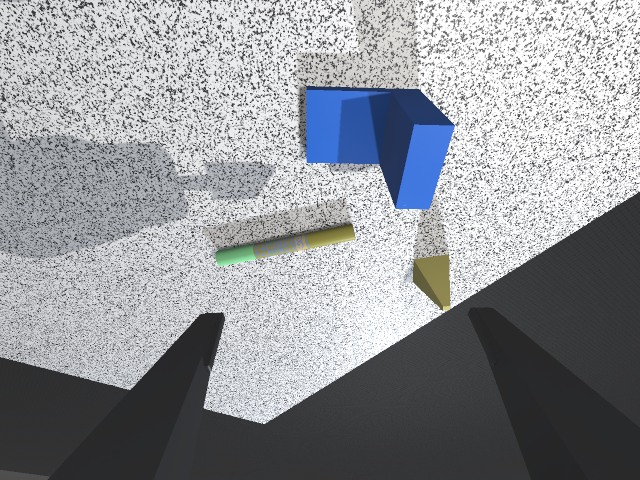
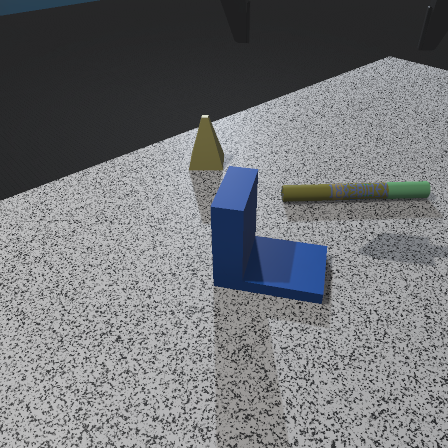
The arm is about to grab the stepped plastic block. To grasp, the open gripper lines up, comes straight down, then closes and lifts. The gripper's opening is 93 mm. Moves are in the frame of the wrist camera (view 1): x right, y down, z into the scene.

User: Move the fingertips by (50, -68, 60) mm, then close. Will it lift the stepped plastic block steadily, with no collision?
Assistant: No

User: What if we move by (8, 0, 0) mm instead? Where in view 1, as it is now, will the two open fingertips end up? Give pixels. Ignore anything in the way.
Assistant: (246, 315) and (490, 310)

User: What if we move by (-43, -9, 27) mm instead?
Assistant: (150, 281) and (348, 277)

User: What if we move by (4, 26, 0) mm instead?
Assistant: (233, 384) and (477, 379)

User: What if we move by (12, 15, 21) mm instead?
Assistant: (266, 337) and (473, 332)

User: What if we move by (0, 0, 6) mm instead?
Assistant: (229, 311) and (461, 306)

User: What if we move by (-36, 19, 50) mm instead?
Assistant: (187, 328) and (358, 324)

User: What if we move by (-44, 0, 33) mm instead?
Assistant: (155, 298) and (346, 294)
